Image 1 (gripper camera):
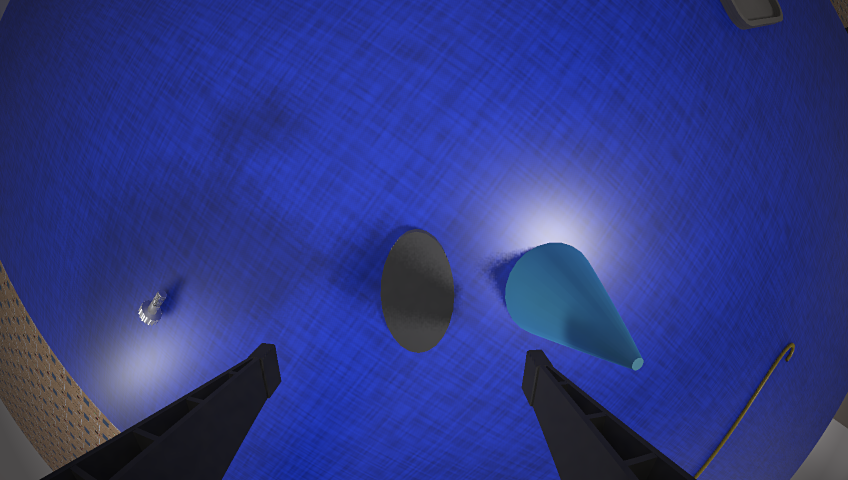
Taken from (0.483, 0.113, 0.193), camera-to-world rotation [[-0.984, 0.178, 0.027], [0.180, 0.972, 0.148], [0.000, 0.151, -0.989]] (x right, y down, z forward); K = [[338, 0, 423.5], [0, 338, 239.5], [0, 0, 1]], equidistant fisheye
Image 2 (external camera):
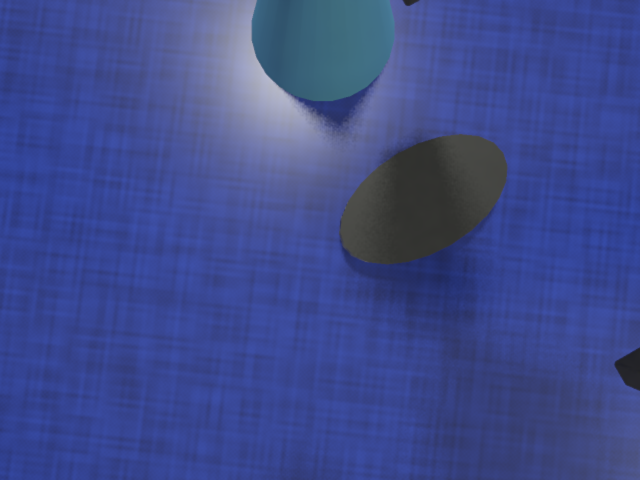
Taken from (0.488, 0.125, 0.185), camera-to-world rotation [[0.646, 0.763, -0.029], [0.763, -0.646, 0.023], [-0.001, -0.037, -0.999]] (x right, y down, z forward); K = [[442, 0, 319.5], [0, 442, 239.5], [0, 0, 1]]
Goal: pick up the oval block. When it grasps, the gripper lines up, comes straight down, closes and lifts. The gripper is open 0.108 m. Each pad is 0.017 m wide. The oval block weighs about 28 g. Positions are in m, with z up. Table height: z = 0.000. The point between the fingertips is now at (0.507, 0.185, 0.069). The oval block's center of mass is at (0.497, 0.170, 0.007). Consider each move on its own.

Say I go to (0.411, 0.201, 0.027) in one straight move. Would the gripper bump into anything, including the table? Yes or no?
Yes

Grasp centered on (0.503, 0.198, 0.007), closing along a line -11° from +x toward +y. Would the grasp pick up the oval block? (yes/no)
yes

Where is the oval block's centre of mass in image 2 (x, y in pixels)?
(420, 201)

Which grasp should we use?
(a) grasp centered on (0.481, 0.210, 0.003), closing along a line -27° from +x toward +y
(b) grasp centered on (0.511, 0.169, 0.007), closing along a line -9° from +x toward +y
(b)

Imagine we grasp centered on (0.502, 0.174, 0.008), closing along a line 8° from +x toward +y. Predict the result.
It's held firmly, and lifts cleanly.

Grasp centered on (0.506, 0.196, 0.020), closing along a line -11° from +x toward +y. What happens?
The fingers miss it, and close on air.

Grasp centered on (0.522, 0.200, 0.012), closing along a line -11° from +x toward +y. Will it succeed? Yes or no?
No

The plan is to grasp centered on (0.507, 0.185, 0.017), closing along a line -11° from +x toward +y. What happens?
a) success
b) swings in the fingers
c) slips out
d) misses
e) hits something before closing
d
